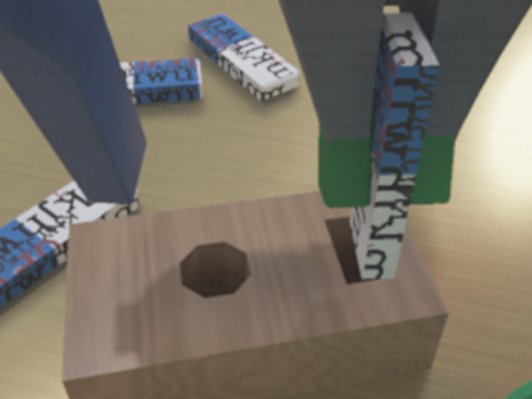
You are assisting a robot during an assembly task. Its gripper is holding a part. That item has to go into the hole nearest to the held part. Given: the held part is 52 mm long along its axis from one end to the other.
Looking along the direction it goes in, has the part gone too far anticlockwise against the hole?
No
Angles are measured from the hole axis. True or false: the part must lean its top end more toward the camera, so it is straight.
True
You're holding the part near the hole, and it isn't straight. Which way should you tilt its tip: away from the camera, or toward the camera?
away
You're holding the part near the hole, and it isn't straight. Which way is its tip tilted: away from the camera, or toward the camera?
toward
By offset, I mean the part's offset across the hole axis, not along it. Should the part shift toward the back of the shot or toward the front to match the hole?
Toward the back
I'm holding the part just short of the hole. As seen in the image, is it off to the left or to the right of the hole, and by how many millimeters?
To the right, 3.4 mm
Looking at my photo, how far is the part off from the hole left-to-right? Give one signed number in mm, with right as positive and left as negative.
+3.4 mm
